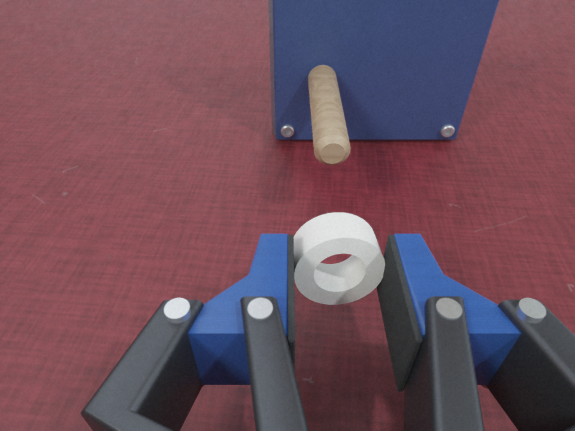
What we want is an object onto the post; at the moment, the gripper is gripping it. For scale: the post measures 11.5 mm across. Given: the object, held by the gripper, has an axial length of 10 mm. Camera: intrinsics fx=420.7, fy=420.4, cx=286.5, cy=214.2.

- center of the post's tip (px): [332, 153]
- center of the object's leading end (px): [332, 246]
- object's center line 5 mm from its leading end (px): [336, 259]
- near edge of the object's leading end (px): [327, 212]
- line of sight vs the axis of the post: 34.6 degrees
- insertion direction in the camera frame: [0.00, -0.67, 0.74]
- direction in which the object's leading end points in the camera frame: [-0.08, -0.59, 0.81]
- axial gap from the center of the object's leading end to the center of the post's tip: 36.4 mm
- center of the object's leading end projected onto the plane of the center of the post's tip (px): [323, 162]
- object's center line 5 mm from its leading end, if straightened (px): [334, 261]

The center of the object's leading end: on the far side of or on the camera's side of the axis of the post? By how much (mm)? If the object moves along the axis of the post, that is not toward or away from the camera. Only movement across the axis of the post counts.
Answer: 2.8 mm to the far side

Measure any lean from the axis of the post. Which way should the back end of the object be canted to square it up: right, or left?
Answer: It should be canted left.

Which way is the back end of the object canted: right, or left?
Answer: It's canted right.

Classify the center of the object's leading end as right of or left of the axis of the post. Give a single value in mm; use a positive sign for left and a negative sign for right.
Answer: 3.2

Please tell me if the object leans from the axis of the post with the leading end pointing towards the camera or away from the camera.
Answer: away

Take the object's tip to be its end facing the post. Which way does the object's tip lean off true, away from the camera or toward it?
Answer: Away
